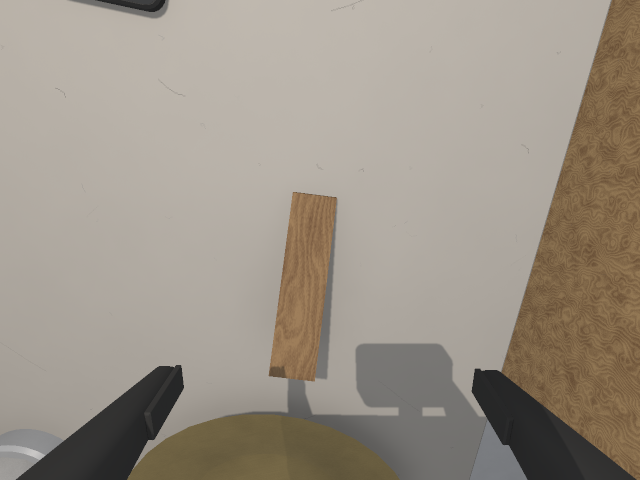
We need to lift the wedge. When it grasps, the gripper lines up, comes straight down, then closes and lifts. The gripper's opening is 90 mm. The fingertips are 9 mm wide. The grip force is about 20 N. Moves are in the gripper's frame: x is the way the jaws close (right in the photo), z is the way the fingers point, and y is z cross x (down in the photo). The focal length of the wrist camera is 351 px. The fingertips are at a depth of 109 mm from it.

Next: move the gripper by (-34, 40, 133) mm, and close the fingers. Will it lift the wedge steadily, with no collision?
Yes

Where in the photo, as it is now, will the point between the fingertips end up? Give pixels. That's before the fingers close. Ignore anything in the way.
(276, 303)

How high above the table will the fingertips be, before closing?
17 mm

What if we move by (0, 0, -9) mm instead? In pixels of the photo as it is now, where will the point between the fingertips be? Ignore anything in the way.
(327, 399)

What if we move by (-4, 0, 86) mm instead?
(318, 276)

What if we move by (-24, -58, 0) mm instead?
(238, 190)

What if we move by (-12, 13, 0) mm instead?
(289, 411)

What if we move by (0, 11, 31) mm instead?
(326, 351)

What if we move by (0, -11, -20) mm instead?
(327, 393)

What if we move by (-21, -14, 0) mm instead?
(257, 335)
